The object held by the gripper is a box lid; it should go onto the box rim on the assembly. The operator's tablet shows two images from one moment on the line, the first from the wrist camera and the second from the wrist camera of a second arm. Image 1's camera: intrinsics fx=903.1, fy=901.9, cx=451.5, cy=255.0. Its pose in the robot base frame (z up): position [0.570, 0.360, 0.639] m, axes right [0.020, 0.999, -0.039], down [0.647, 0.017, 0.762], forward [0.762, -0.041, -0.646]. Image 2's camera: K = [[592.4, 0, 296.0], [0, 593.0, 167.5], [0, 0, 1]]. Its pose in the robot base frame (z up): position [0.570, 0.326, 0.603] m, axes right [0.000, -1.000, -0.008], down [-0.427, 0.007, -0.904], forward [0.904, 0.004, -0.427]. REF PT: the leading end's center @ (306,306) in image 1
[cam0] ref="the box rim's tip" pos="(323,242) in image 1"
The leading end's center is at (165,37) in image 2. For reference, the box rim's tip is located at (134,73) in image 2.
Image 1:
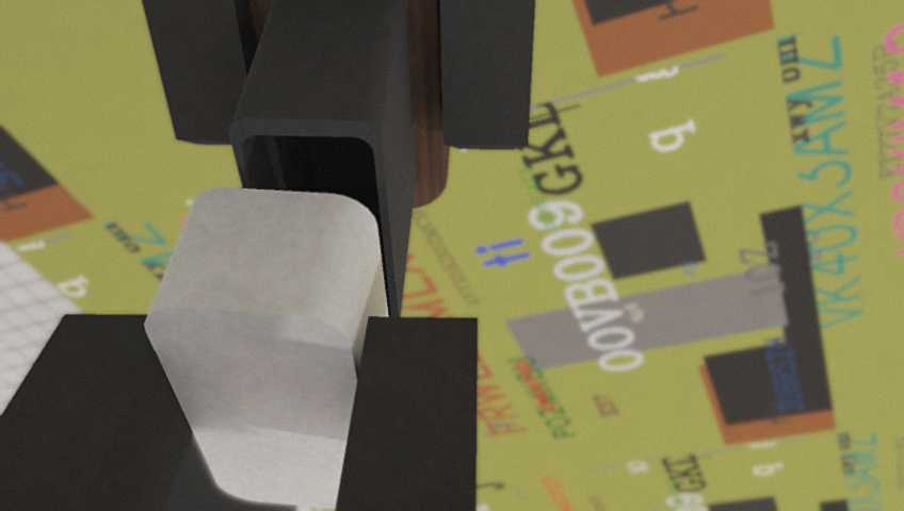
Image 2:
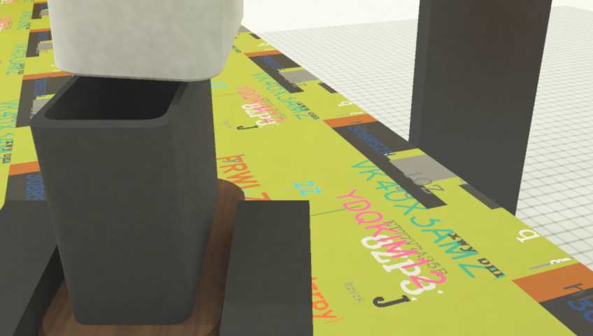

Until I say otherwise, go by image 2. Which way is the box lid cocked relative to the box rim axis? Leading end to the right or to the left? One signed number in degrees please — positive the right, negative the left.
-4

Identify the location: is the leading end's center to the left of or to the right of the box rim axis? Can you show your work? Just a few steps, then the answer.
Leading end at (165,37), box rim at (134,73)
Gap along the axis ≈ 2.0 mm
Pushed straight on, it lands at (167,53)
Its miss has a component of 35.3 px to the right
Scale that way ≈ 8.99 px/mm
Offset = 35.3 / 8.99 = 3.9 mm
=> Right

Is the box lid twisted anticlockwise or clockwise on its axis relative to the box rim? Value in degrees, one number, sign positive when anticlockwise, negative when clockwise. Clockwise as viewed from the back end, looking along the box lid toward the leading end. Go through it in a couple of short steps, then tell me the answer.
Across its leading end, its midline runs from (96,33) to (235,41)
Matched to the box rim, that would run from (96,33) to (235,41)
So it's rolled about 0°
=> 0

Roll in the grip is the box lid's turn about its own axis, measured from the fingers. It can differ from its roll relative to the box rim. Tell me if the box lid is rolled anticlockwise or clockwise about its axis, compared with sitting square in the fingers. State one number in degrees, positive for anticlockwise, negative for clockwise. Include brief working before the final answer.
Across its leading end, its midline runs from (96,33) to (235,41)
Square in the fingers, that would run from (96,33) to (234,41)
So it's rolled about 0°
=> 0

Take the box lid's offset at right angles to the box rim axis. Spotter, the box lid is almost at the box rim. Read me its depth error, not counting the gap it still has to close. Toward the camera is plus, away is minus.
-6.3 mm

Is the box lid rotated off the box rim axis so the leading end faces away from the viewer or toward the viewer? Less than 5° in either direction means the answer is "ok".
ok
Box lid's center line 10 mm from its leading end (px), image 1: (282,393)
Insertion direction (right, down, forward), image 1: [0.05, -0.73, 0.68]
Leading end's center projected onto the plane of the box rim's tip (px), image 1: (309,291)

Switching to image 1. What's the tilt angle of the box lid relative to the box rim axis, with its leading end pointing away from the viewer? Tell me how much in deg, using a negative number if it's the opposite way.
-3
